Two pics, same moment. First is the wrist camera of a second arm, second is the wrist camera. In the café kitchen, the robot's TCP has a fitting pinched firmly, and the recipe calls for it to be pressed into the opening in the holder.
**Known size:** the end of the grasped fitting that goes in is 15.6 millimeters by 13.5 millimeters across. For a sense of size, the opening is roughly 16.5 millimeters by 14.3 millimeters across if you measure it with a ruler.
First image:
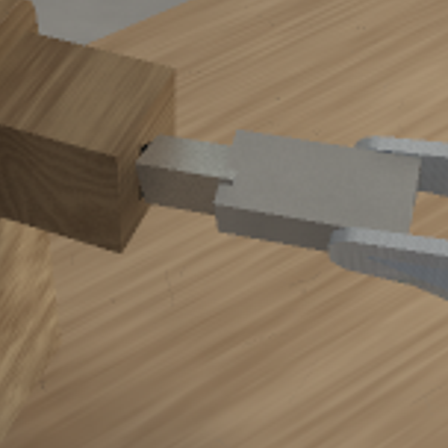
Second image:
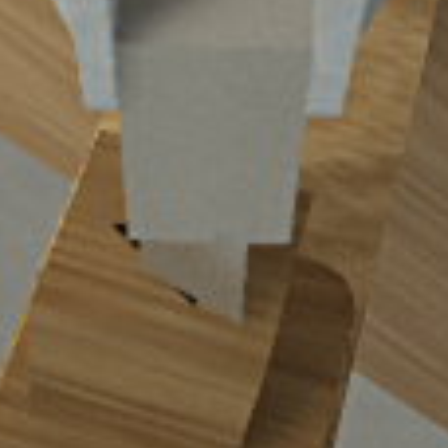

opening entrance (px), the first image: [148, 161]
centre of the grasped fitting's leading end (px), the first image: [145, 166]
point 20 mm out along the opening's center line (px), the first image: [232, 184]
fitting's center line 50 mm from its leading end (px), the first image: [374, 205]
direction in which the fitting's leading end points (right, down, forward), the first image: [-0.94, -0.19, 0.28]
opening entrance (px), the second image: [177, 245]
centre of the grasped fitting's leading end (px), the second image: [207, 271]
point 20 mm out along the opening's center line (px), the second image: [192, 165]
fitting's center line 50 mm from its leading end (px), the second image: [214, 47]
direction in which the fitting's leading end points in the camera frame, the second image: [0.00, 0.57, 0.82]
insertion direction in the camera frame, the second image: [-0.10, 0.59, 0.80]
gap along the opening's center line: 1.5 mm
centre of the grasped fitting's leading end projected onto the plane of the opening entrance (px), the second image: [206, 276]
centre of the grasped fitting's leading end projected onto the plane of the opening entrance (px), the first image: [139, 165]
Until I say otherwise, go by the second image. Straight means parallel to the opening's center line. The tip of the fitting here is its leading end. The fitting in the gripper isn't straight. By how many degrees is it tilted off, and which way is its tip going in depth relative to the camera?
3°, tip away from the camera
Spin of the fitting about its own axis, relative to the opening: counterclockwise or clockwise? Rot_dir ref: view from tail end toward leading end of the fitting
counterclockwise
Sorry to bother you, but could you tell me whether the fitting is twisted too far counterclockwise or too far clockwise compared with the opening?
Counterclockwise
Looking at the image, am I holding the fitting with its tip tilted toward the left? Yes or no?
No
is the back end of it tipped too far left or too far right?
left
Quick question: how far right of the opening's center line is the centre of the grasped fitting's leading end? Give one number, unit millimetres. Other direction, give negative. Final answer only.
+4.7
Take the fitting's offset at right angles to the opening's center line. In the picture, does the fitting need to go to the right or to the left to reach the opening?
It needs to go to the left.
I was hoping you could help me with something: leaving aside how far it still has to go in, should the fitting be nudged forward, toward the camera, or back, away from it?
back
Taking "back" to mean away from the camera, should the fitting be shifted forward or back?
back
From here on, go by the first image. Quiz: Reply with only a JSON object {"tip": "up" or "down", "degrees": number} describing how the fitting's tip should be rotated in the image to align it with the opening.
{"tip": "up", "degrees": 6}
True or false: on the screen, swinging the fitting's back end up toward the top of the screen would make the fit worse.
True
